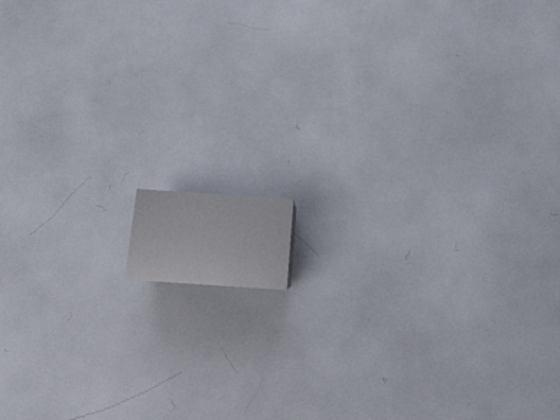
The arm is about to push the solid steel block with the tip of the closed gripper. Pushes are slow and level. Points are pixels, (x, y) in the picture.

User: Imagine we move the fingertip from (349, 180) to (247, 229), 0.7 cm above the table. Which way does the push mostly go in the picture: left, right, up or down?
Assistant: left

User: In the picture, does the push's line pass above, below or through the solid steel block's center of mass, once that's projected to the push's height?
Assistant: Through it

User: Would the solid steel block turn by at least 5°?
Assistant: No
